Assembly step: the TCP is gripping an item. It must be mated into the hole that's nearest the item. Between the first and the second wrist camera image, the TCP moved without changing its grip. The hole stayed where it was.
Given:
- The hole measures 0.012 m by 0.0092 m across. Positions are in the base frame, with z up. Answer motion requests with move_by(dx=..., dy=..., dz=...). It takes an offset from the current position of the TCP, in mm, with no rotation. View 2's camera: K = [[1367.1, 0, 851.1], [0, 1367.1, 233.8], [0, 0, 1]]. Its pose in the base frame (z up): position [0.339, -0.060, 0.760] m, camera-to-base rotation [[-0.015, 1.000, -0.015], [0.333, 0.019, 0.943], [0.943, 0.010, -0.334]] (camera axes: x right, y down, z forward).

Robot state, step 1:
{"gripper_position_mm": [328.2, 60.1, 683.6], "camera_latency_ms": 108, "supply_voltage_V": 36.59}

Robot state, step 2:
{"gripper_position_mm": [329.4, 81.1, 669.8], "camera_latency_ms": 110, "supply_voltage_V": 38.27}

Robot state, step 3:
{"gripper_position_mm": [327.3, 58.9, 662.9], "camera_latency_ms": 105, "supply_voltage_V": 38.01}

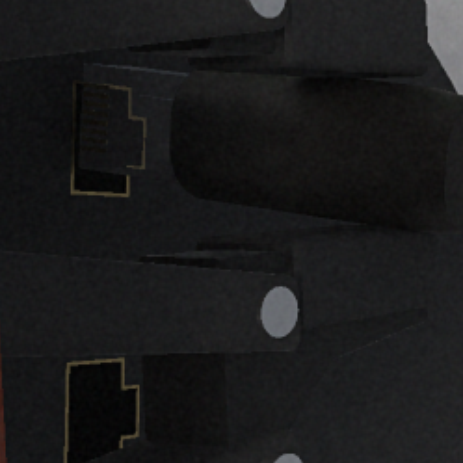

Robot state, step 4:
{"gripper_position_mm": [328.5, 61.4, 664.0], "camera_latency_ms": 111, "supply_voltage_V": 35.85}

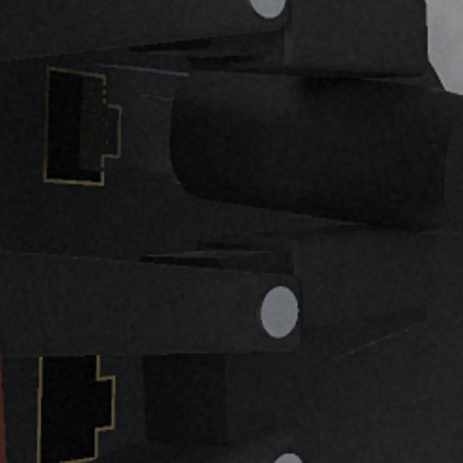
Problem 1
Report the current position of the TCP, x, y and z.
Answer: [328.5, 61.4, 664.0]

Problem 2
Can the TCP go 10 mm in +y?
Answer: move_by(dx=0.0, dy=10.0, dz=0.0)
